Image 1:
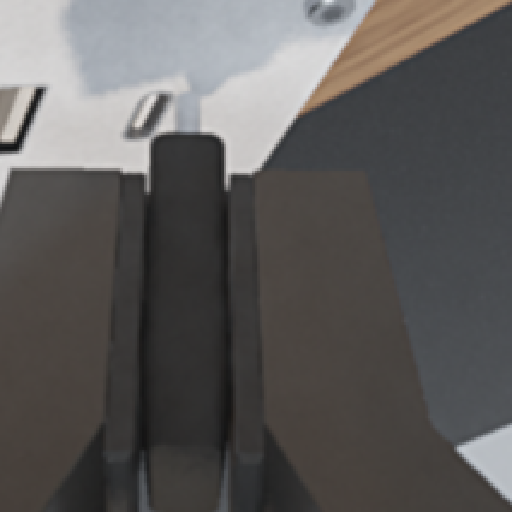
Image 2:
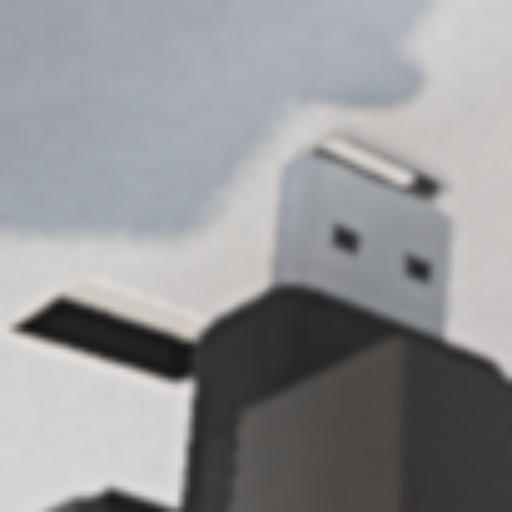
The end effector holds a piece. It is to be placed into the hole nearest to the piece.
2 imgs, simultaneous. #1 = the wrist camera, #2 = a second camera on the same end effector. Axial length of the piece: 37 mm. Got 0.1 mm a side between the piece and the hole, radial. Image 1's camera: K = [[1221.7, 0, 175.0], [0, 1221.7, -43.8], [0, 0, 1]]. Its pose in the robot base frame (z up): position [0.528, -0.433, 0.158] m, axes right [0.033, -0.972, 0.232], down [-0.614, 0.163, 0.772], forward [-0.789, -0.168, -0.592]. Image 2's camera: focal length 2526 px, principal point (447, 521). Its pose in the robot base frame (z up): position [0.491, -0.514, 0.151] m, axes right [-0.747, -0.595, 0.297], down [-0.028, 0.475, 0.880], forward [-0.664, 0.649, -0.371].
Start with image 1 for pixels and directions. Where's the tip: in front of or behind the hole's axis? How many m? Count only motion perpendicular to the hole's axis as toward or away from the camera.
0.0033 m in front
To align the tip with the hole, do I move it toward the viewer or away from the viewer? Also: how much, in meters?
0.0033 m away
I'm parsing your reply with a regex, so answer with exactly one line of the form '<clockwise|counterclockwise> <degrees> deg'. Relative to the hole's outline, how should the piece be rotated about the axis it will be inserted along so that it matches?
clockwise 17 deg
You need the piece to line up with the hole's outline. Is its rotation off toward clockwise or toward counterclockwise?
It's off toward counterclockwise.
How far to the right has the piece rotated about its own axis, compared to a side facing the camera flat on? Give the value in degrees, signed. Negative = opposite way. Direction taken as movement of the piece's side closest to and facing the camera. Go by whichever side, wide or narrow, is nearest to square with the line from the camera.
0
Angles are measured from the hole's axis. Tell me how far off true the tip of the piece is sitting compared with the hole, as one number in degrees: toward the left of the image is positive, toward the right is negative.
-12°
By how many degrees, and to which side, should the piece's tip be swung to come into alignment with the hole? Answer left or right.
12 degrees, left
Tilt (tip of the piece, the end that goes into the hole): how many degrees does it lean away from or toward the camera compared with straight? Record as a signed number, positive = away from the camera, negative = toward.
17°
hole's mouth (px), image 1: (147, 116)
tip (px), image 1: (187, 120)
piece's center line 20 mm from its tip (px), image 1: (186, 289)
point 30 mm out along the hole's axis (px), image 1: (223, 411)
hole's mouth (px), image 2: (372, 175)
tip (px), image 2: (369, 191)
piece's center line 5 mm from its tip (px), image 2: (360, 301)
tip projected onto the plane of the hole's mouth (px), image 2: (345, 122)
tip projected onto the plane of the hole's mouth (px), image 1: (179, 91)
